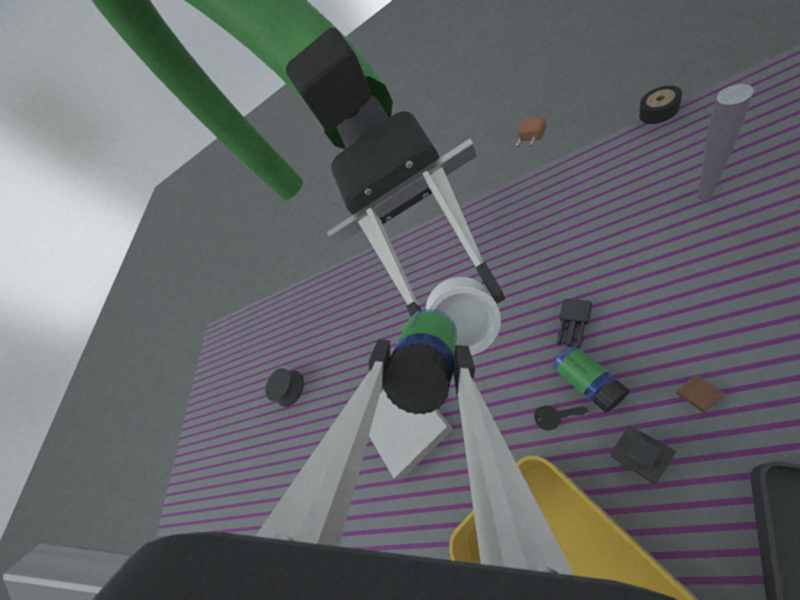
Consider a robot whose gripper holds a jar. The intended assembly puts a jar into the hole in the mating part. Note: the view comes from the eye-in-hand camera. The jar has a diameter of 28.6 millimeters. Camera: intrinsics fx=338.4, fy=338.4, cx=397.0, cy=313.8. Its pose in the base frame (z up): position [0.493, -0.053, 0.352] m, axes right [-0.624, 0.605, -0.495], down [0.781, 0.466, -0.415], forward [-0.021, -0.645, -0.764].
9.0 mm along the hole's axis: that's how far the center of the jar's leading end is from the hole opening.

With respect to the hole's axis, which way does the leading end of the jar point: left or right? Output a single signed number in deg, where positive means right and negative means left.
6.3

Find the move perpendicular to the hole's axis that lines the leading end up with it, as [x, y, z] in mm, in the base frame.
[-12.2, 11.5, -6.3]
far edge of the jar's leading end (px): (433, 351)

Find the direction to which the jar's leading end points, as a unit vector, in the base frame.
[-0.41, -0.62, -0.66]
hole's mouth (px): (462, 323)

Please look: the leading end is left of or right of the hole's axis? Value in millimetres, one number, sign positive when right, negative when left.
-18

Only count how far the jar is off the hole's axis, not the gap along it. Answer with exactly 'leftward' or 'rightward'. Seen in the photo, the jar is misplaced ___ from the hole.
leftward
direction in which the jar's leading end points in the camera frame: [0.21, -0.34, 0.92]
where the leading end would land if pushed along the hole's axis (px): (431, 325)
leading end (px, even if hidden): (431, 331)

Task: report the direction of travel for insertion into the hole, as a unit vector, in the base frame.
[-0.34, -0.70, -0.62]
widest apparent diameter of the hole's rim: 57 px
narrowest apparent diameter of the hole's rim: 52 px
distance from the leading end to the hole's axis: 18 mm
